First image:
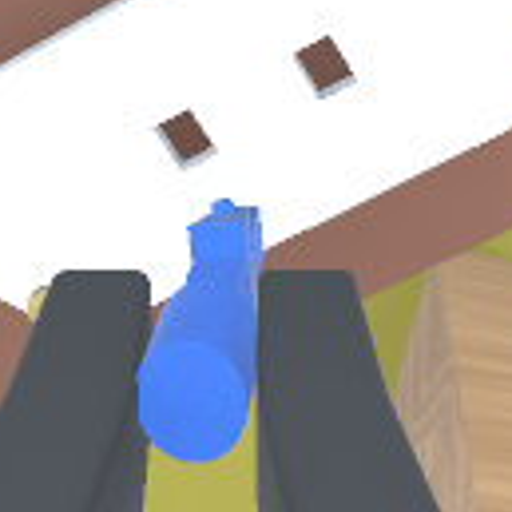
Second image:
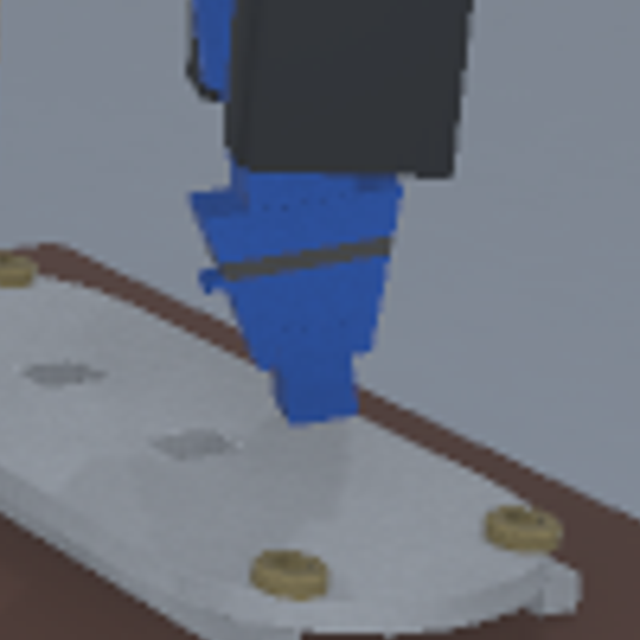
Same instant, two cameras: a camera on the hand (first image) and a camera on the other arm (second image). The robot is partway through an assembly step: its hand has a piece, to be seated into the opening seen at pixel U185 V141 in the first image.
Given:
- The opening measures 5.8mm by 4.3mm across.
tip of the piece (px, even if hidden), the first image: (244, 228)
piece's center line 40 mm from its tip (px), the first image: (190, 401)
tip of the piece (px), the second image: (316, 412)
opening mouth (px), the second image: (192, 443)
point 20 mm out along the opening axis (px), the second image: (210, 181)
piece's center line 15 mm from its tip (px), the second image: (297, 228)
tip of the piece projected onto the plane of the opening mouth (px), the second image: (315, 421)
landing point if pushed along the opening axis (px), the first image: (244, 224)
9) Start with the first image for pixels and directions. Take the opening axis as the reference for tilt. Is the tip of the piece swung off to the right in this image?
Yes.
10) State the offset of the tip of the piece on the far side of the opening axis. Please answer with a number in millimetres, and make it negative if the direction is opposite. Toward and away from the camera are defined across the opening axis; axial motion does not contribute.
9.3
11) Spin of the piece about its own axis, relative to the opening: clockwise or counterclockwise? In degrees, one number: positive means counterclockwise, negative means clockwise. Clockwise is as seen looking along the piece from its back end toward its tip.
-23
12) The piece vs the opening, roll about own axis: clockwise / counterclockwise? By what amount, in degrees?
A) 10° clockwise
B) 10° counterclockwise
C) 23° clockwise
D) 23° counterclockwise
C
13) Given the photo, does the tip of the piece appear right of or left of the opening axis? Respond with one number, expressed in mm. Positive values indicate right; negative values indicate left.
6.5
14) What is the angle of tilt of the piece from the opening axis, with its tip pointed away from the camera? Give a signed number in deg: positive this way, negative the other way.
10
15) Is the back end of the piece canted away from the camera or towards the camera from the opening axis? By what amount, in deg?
towards, 10°
